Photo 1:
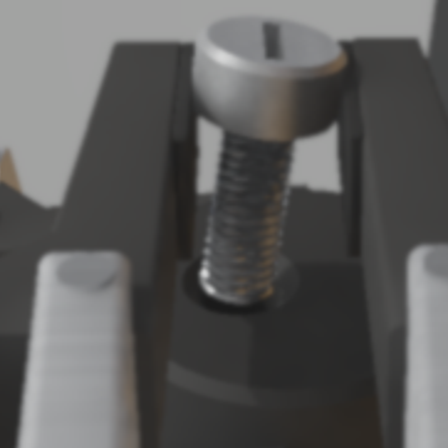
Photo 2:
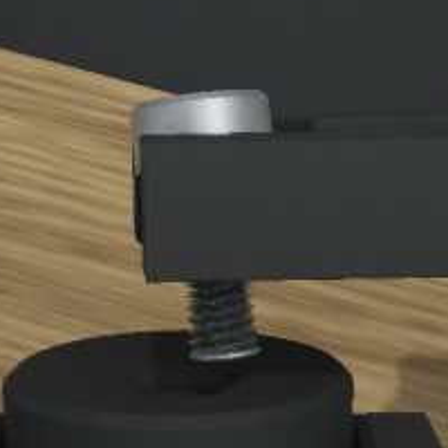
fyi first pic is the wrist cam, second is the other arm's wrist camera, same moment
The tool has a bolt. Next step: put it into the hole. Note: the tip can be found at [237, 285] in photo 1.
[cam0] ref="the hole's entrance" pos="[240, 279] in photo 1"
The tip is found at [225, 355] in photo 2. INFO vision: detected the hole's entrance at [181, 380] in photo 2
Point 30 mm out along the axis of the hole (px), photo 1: [234, 35]
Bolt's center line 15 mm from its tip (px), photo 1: [255, 159]
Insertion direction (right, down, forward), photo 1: [0.00, 0.91, 0.42]
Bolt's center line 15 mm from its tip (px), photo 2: [210, 220]
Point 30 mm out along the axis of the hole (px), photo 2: [177, 106]
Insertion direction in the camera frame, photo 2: [0.01, 0.97, 0.25]
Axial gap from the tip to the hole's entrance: 2.7 mm
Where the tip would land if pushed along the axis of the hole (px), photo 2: [225, 379]
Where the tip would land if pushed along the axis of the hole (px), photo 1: [237, 306]

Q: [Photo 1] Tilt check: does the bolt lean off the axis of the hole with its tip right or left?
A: Left

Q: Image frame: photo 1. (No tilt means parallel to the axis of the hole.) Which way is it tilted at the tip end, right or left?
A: left

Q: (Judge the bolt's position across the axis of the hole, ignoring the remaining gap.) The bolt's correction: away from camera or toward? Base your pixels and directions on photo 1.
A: Away from the camera.

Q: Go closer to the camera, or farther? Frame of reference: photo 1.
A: Farther.

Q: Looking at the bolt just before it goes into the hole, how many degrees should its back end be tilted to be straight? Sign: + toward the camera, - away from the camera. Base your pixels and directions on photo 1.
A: +5°

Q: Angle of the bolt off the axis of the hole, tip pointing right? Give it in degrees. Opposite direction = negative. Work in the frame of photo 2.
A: +6

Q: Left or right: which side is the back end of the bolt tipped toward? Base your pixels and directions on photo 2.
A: Left
